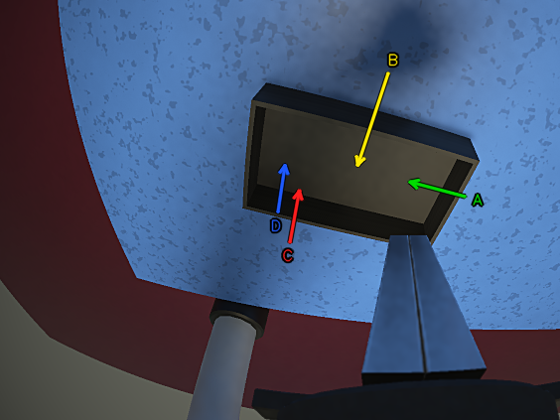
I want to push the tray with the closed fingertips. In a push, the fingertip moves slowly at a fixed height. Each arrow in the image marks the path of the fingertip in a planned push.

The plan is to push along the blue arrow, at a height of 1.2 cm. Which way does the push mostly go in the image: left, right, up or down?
up

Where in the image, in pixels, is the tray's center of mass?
(353, 168)

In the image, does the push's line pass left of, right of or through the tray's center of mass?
Left of it

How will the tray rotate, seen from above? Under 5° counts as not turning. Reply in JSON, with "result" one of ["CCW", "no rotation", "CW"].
{"result": "CW"}
